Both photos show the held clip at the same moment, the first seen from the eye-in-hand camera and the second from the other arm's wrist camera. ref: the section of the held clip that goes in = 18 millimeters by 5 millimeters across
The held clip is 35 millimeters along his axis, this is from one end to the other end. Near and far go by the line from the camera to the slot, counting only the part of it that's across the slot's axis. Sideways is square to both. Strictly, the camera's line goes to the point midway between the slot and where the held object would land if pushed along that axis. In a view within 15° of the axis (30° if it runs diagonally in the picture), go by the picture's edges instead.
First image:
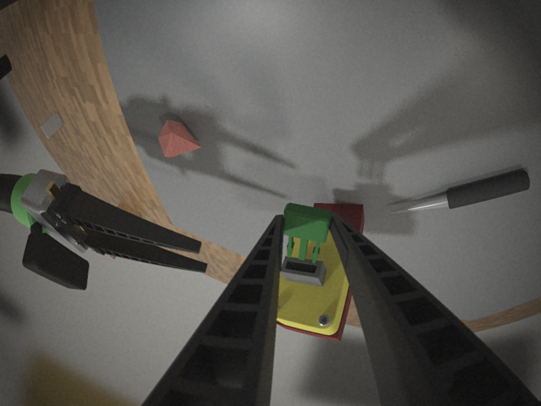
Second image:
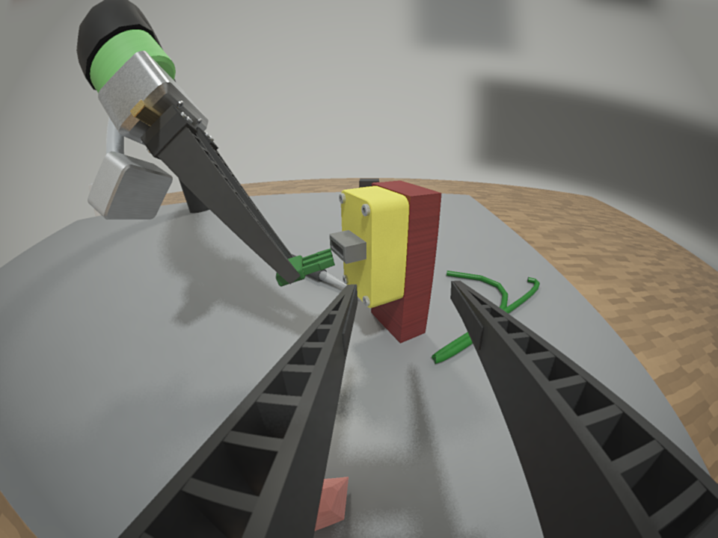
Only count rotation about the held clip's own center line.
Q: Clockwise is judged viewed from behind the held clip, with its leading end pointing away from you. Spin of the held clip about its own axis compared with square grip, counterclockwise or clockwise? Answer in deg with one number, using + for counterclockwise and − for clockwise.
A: -16
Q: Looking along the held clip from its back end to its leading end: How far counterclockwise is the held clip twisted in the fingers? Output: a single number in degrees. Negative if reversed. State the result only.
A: -16
